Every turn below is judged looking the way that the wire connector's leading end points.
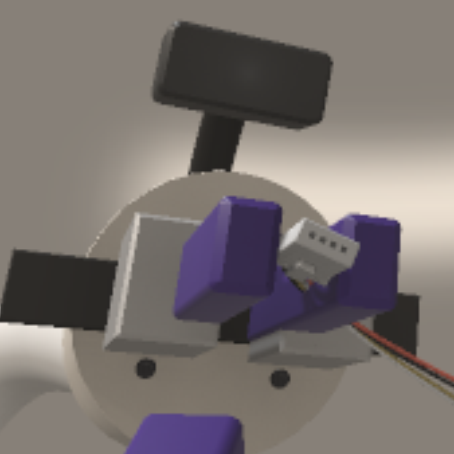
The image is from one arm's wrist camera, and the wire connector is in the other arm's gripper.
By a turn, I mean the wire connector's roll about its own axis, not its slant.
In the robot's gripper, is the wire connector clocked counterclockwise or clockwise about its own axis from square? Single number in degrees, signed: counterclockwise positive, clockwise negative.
18
